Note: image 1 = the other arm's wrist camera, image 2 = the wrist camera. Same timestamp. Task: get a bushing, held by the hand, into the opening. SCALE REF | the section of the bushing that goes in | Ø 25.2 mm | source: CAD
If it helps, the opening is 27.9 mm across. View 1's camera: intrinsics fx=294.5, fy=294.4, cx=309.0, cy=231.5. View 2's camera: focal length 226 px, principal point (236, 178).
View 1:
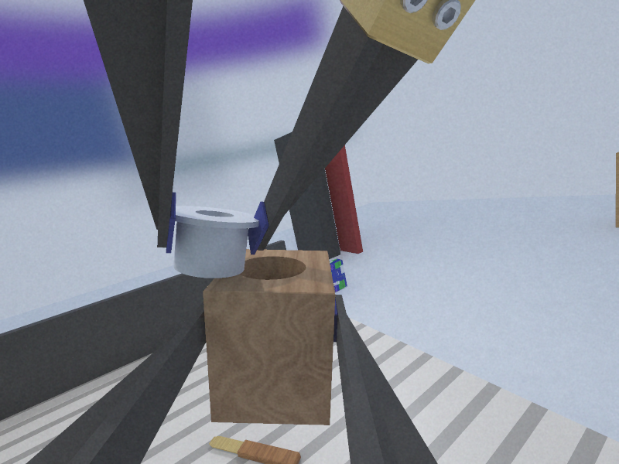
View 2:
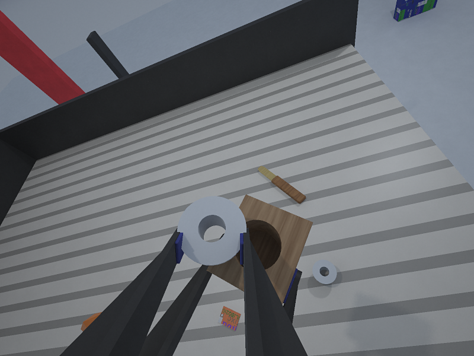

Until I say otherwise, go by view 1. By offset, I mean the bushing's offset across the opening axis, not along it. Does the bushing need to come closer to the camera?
No.
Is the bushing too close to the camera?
Yes.
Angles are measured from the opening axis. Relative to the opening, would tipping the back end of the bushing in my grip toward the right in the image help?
No
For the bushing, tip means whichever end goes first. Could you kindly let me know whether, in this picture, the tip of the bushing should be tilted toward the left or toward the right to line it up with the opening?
The tip should be tilted toward the right.
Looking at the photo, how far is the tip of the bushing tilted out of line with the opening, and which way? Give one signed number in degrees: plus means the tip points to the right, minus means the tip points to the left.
-8°
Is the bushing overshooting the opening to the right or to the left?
left
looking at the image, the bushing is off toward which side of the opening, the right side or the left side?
the left side
